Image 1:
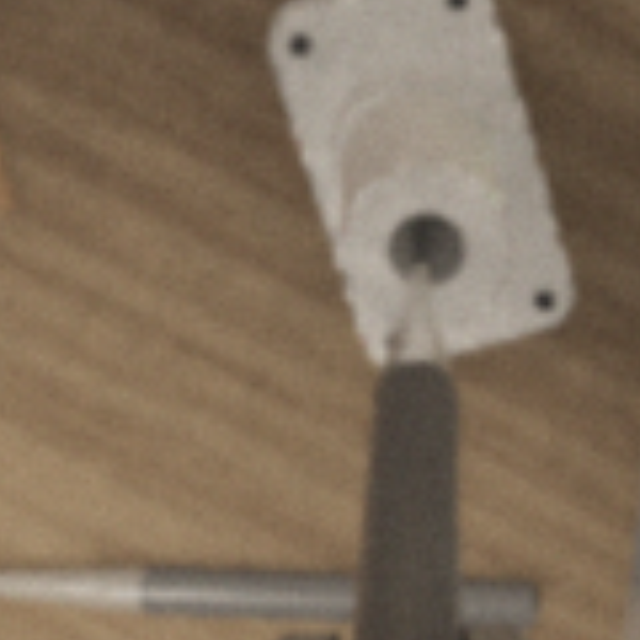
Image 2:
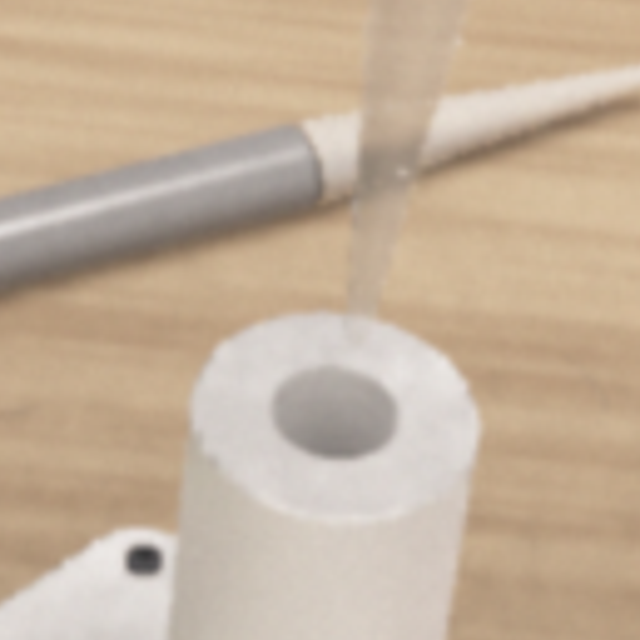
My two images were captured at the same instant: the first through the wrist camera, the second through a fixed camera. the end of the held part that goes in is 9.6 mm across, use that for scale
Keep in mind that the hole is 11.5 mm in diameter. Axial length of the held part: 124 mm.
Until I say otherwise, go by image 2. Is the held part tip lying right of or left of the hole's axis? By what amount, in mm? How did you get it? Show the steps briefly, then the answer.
Tip at (355, 339), hole at (335, 412)
Gap along the axis ≈ 8.3 mm
Pushed straight in, it lands at (345, 406)
Its miss has a component of 9.9 px right
Scale that way ≈ 11.41 px/mm
Offset = 9.9 / 11.41 = 0.9 mm
Final answer: right, 0.9 mm
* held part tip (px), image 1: (420, 270)
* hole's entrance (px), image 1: (426, 250)
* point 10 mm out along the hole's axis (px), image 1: (429, 272)
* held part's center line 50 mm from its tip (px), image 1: (415, 408)
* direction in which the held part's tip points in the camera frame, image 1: [0.07, -0.47, 0.88]
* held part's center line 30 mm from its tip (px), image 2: (403, 78)
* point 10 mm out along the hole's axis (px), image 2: (346, 332)
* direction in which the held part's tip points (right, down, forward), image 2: [-0.06, 0.74, 0.67]
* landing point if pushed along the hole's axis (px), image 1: (418, 252)
